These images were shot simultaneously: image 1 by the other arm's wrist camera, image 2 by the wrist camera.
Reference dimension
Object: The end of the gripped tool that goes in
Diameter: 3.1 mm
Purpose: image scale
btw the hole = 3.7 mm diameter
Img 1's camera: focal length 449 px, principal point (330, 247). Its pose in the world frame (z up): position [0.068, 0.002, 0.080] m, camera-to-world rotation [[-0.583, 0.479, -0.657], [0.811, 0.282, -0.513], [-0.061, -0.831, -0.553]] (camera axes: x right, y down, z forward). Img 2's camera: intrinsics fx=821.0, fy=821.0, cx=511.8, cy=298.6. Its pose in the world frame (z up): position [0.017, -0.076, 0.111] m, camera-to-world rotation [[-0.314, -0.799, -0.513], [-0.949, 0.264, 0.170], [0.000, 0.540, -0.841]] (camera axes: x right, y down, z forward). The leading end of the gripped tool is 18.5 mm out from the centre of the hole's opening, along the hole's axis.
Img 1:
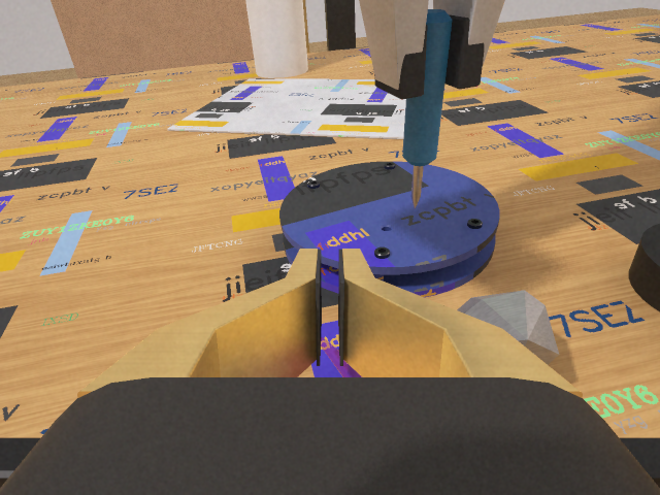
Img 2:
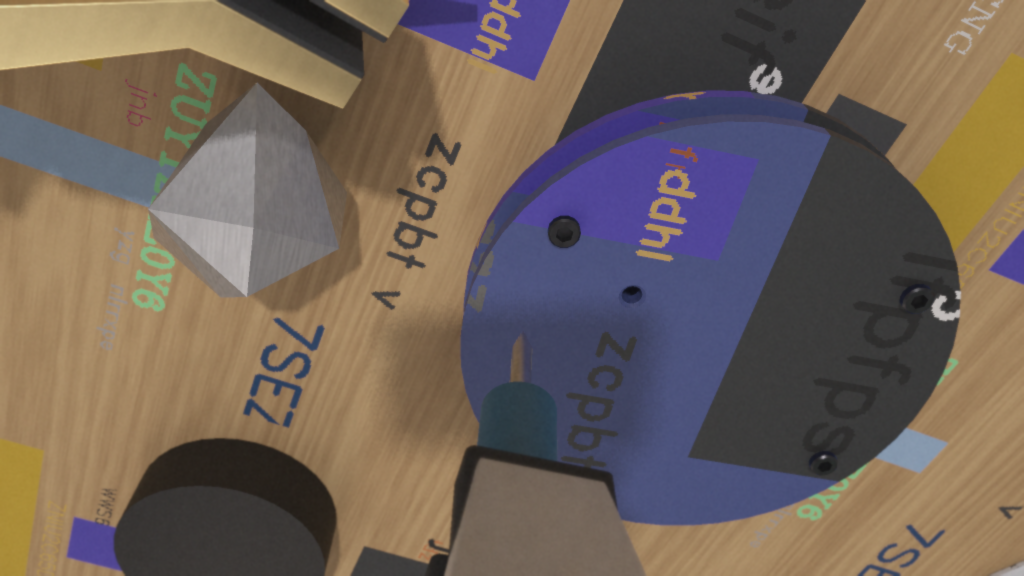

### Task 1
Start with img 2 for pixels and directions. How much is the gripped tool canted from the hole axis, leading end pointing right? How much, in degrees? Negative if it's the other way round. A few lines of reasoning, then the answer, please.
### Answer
Leading end at (523, 331)
20 mm back along its center line: (518, 418)
If it were straight, that would be at (524, 417)
The difference has a component of 6.2 px left
At about 7.44 px/mm, that's 6.2 / 7.44 = 0.8 mm
Its rear end leans asin(0.8 / 20) = 2° that way, so its leading end points right
Answer: 2
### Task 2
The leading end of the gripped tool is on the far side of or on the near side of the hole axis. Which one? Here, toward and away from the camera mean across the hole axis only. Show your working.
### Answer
Img 2: leading end at (523, 331), hole at (632, 296)
Img 1: leading end at (414, 208), hole at (386, 227)
Let g be the gap along the axis, d the offset away from img 2's camera, and s the offset to the right in img 2
s ≈ -18.5 mm
In img 2 it looks 1.6 mm out along the axis: 0.55 g + 0.83 d + 0.1 s = 1.6
In img 1 it looks 6.4 mm out along the axis: 0.85 g + 0.4 d + 0.33 s = 6.4
Solving: g = 18.5 mm, d = -8.1 mm
Answer: Near side
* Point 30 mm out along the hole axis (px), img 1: (387, 154)
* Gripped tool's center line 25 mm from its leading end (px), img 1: (421, 135)
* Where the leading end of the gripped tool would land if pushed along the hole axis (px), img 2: (521, 270)
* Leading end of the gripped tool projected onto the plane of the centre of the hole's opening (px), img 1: (412, 254)
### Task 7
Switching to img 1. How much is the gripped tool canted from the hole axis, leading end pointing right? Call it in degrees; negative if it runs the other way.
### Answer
-2
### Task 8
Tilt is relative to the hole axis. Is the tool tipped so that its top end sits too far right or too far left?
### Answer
right
